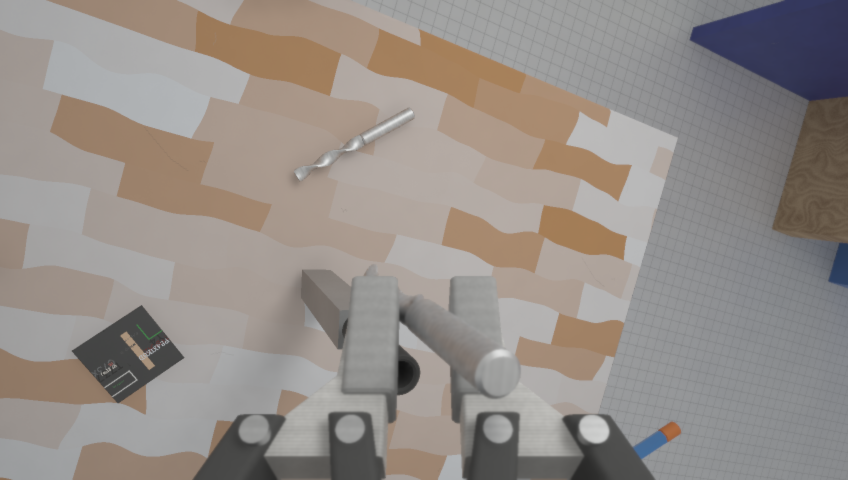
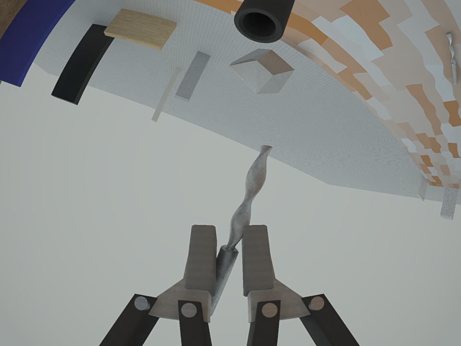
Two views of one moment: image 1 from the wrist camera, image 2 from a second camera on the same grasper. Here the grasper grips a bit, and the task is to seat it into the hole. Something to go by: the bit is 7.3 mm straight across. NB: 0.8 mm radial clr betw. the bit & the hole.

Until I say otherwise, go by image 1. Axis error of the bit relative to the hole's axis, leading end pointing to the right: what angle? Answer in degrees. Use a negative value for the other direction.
+1
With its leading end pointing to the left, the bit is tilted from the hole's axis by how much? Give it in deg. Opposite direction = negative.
-1
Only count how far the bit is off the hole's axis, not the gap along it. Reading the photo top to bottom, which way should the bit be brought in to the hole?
Toward the bottom
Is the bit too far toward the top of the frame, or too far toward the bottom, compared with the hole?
Too far toward the top
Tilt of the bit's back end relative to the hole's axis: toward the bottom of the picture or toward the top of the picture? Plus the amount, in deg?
1 degree down
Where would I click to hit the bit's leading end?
[369, 276]
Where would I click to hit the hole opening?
[400, 375]
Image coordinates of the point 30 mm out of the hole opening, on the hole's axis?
[435, 413]
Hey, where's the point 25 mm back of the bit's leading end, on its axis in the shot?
[397, 297]
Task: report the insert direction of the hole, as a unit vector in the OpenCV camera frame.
[-0.34, -0.11, 0.93]
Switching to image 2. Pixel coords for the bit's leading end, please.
[266, 146]
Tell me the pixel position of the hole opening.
[258, 26]
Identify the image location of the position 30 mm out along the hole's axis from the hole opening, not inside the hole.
[213, 130]
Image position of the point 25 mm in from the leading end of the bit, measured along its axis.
[244, 209]
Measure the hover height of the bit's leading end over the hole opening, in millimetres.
21
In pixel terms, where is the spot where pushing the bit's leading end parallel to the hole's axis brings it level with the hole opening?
[281, 100]
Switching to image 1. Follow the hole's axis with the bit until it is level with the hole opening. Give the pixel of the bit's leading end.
[351, 264]
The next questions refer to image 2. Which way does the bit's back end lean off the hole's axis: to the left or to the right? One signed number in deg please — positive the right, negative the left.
+1
